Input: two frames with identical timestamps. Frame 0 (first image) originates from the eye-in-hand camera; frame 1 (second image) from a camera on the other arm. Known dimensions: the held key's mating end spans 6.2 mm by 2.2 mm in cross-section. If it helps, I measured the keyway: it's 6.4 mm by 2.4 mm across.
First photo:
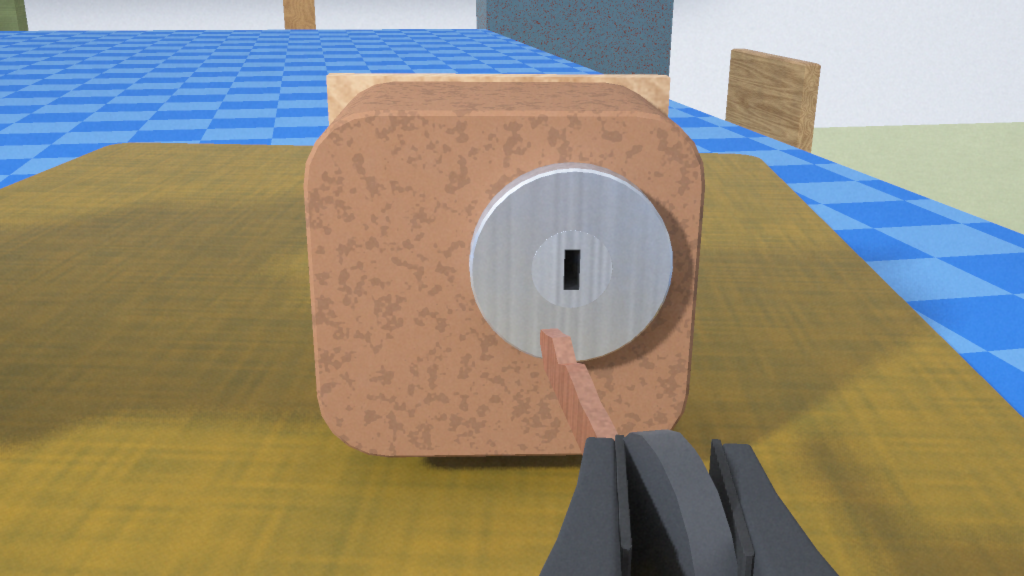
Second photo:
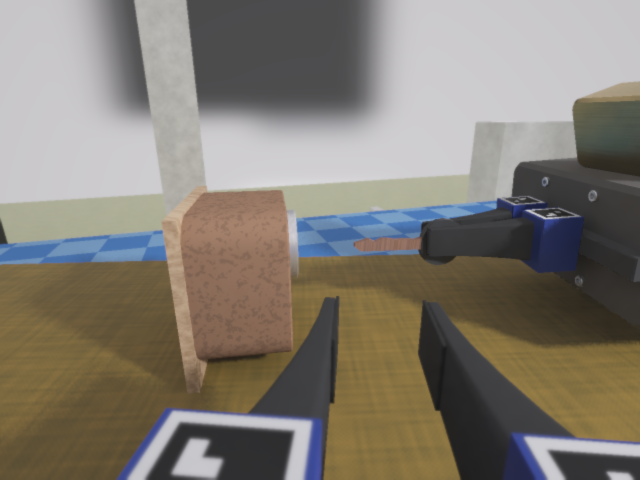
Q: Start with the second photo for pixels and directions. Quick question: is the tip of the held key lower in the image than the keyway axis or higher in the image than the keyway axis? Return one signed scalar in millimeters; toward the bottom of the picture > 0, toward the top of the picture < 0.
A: 1.9
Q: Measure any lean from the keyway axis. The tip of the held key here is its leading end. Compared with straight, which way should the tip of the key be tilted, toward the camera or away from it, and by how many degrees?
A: Away from the camera, 9°
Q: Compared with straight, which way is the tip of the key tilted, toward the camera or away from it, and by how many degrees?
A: Toward the camera, 9°
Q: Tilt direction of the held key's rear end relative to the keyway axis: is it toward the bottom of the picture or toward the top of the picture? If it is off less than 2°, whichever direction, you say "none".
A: none
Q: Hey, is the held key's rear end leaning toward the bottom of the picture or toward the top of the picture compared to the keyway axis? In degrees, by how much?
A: 1° down
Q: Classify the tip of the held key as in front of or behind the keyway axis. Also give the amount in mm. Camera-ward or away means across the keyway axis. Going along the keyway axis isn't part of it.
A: 5.2 mm in front
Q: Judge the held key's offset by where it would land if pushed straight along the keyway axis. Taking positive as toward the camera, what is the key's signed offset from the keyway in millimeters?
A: +5.2 mm
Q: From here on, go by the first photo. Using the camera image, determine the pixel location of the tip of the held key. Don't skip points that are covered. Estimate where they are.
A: [548, 335]
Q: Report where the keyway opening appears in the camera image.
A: [571, 269]
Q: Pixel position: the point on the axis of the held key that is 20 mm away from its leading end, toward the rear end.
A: [589, 419]
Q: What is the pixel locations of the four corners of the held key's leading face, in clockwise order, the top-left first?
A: [540, 329], [557, 328], [557, 341], [539, 342]
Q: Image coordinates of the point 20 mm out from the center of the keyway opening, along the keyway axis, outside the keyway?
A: [587, 317]
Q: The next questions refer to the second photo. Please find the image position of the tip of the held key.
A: [354, 244]
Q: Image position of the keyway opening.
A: [295, 243]
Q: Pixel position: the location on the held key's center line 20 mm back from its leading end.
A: [394, 243]
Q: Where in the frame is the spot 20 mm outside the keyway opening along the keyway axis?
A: [339, 241]
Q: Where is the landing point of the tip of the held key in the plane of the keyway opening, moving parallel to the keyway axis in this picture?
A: [296, 247]
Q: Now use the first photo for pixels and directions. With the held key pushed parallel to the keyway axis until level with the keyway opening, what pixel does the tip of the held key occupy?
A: [535, 270]
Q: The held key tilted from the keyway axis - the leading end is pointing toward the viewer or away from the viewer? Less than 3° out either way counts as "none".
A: Toward
